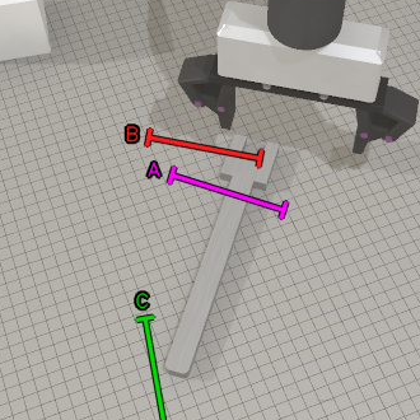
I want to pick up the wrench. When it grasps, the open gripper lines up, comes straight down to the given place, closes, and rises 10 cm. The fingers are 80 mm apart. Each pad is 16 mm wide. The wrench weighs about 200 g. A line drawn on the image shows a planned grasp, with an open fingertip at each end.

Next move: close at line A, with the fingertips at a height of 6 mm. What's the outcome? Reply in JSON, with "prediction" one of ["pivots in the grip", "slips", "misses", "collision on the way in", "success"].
{"prediction": "success"}
